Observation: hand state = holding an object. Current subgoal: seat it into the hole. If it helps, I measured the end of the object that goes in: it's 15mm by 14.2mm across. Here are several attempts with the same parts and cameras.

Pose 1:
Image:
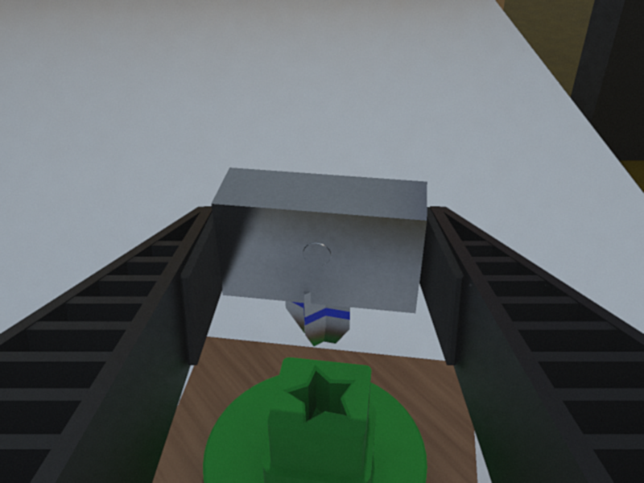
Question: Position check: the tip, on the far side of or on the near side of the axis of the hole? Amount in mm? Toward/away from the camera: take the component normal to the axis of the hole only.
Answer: 0.1 mm to the near side

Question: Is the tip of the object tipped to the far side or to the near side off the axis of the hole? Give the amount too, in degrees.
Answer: 0.1 deg to the far side

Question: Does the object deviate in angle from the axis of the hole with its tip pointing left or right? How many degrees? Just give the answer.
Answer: 0.0 deg

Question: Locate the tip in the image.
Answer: [322, 334]

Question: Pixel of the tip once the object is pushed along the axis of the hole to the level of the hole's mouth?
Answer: [322, 394]

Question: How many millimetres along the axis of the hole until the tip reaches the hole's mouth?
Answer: 20.0 mm

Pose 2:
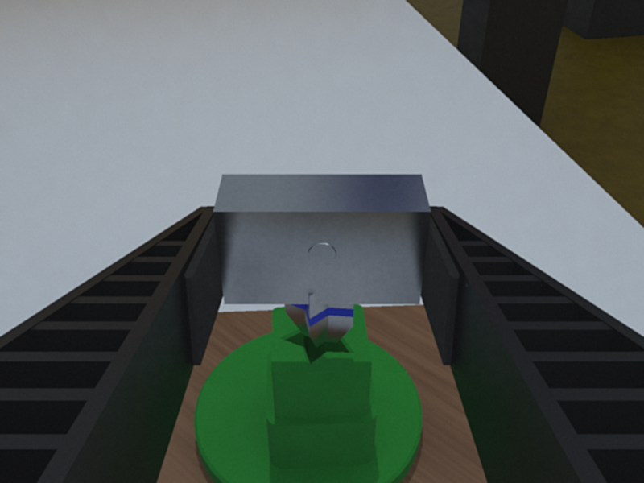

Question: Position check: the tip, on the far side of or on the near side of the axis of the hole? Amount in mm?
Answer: 6.5 mm to the near side

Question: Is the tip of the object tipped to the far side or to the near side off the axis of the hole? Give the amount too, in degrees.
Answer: 0.0 deg

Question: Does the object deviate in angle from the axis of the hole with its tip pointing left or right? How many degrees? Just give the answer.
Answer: 0.0 deg

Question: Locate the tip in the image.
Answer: [321, 334]

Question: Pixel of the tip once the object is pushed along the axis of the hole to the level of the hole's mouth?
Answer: [321, 357]

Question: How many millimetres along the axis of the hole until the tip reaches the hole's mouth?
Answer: 7.2 mm
